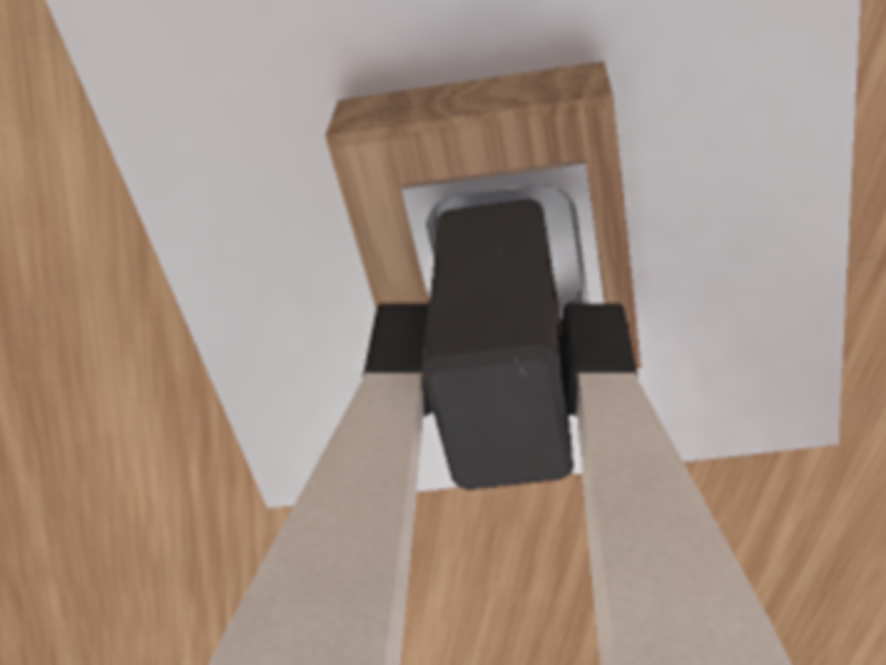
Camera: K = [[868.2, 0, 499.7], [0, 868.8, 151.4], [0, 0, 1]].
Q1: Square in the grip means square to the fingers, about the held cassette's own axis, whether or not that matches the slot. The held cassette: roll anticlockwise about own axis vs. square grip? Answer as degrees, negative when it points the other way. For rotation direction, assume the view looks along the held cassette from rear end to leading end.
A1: 9

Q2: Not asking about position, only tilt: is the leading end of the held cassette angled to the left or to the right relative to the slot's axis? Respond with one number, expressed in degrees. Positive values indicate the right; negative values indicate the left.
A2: 0

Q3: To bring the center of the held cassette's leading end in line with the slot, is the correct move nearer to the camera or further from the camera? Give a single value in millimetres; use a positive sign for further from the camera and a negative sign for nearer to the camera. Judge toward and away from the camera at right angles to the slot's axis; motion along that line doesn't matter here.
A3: 2.0

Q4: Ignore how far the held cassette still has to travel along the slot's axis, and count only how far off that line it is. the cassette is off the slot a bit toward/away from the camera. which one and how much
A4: toward, 2.0 mm

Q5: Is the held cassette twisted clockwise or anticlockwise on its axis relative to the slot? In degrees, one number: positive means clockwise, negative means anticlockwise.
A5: 0

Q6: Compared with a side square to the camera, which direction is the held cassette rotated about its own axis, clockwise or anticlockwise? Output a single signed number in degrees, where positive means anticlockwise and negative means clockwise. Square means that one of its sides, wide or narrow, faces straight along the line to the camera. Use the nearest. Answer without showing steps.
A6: 9
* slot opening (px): [510, 269]
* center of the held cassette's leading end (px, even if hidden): [500, 261]
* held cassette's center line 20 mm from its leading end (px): [500, 340]
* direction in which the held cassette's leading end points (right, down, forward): [0.00, -0.49, 0.87]
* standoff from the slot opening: 0.2 mm
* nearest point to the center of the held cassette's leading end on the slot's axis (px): [510, 270]
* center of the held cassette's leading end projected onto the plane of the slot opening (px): [500, 260]
